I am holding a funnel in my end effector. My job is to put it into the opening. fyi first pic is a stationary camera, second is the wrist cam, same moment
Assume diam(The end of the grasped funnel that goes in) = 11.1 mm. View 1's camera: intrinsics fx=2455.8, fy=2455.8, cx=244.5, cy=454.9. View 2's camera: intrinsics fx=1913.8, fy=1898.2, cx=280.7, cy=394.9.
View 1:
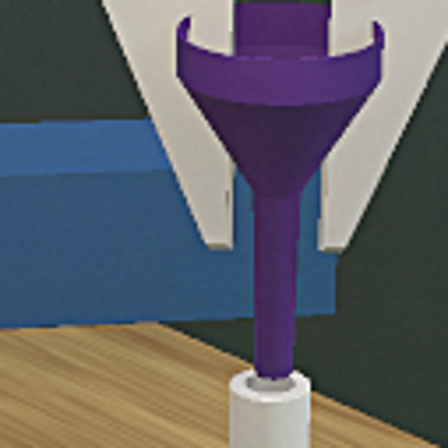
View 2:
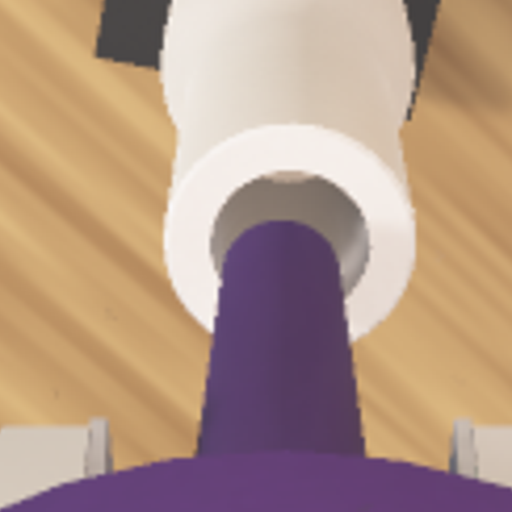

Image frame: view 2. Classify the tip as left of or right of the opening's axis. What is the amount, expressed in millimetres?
left, 0.7 mm
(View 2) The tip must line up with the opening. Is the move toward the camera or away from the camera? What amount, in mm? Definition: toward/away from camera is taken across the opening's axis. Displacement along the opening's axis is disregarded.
toward, 1.5 mm
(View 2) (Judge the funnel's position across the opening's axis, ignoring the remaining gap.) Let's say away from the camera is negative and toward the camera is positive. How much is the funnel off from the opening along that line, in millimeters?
-1.5 mm
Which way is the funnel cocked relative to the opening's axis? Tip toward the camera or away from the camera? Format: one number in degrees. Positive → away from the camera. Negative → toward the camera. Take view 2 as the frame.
0
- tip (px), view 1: (273, 372)
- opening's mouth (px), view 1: (270, 383)
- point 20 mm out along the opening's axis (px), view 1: (271, 305)
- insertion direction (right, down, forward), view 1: [-0.01, 0.90, 0.44]
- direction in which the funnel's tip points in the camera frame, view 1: [-0.01, 0.90, 0.44]
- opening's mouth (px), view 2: (290, 246)
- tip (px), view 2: (281, 275)
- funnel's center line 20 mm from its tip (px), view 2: (281, 389)
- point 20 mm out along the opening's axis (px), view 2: (291, 355)
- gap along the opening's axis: 2.2 mm
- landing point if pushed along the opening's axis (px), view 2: (281, 264)
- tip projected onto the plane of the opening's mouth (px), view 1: (273, 380)
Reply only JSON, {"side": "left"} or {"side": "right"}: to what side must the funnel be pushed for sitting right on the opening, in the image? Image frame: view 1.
{"side": "left"}
